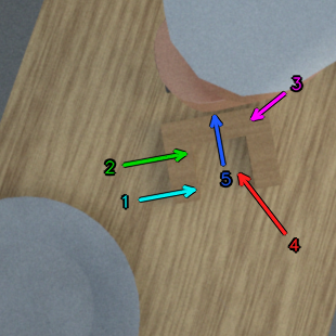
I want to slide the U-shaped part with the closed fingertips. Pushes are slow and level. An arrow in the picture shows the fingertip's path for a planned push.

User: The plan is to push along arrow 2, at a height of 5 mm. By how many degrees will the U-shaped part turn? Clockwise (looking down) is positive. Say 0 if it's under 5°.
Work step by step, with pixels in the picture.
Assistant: The push goes from (124, 164) to (184, 153).
In the picture, it goes mostly right.
The center of mass is at (219, 147).
The push's line passes through the center of mass.
Pushing right, through the center of mass, slides it with almost no turn.
Answer: 0
